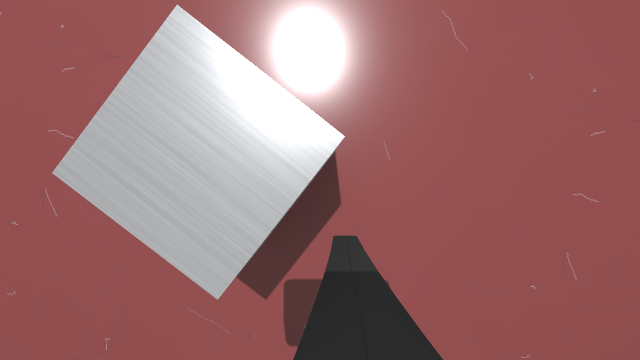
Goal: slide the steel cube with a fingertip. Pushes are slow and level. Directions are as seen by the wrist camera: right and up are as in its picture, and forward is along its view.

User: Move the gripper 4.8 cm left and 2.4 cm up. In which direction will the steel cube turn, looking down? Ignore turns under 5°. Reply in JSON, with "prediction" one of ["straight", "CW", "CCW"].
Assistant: {"prediction": "CW"}
